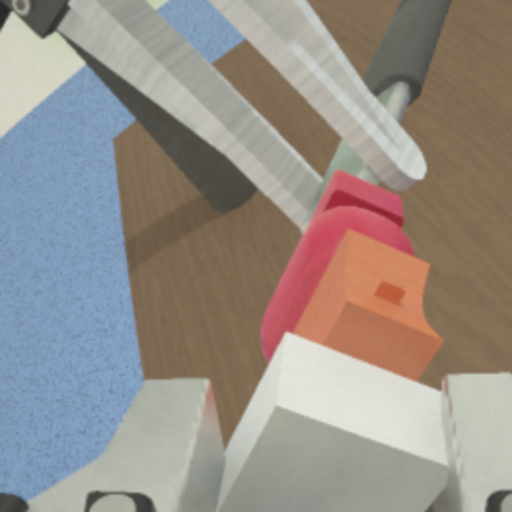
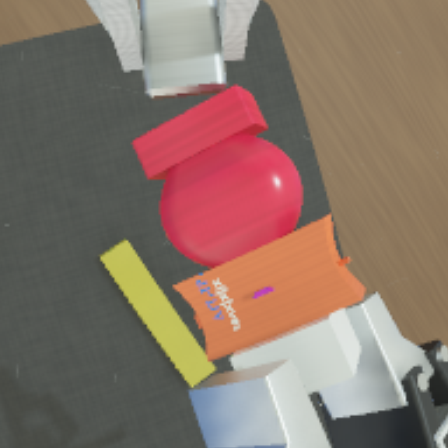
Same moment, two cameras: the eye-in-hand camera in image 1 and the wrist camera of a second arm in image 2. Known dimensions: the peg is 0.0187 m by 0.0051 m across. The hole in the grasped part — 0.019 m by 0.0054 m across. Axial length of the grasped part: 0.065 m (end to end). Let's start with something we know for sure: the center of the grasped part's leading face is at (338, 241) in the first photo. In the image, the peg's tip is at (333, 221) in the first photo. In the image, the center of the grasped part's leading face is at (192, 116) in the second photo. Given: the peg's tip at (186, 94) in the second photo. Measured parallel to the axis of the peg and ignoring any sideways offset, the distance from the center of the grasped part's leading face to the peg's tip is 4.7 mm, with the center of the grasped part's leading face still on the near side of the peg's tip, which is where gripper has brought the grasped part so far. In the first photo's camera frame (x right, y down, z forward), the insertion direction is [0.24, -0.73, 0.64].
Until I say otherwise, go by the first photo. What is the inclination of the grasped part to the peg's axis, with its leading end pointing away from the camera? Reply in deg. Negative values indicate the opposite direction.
16
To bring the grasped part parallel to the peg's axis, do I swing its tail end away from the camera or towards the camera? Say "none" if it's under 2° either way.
Away
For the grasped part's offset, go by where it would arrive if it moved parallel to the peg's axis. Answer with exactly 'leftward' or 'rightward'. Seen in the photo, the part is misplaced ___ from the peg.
rightward
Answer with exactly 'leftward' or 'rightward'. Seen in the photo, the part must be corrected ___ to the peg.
leftward
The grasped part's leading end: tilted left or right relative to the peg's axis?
Left
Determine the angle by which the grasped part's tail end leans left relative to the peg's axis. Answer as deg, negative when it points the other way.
-8
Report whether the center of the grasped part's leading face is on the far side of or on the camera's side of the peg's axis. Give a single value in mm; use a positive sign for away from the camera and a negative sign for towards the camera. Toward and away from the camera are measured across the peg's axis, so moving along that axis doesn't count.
0.3
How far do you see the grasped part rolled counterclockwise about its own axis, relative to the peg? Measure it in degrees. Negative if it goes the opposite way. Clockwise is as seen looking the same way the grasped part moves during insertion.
21
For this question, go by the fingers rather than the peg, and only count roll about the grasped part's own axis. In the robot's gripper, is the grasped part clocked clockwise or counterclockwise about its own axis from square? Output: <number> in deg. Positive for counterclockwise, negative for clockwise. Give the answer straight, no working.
-27
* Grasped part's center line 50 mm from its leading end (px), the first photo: (331, 418)
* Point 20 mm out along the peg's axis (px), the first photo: (305, 291)
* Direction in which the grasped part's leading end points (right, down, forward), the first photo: [0.02, -0.58, 0.81]
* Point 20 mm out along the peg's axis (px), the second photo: (195, 182)
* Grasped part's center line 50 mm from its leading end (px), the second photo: (285, 320)
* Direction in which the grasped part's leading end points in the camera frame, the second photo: [-0.41, -0.89, 0.21]
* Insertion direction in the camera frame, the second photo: [-0.10, -0.97, 0.23]
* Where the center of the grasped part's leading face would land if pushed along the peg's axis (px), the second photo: (190, 97)
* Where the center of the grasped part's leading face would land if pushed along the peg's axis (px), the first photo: (344, 226)
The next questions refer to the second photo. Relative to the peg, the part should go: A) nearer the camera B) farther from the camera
A
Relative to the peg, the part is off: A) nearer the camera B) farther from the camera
B
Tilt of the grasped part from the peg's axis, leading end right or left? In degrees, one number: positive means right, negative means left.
-18
